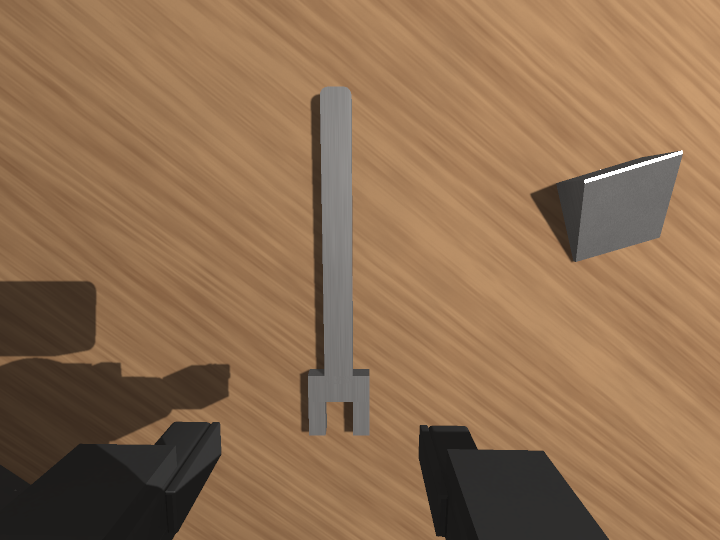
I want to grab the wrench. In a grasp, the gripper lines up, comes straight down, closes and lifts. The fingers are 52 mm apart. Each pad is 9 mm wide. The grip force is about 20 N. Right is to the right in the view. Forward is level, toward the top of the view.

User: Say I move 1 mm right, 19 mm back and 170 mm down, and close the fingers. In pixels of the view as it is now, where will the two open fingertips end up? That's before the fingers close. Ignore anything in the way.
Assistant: [309, 321] and [384, 322]

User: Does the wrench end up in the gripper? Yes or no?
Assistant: Yes

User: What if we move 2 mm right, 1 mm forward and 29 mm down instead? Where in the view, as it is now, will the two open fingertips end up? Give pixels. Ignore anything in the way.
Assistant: [256, 385] and [412, 388]

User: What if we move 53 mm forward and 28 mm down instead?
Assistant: [243, 229] and [409, 231]

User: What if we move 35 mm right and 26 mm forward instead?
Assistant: [352, 344] and [558, 347]

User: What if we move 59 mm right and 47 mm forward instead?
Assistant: [451, 259] and [664, 262]

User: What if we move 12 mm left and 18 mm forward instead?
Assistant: [170, 374] and [372, 377]
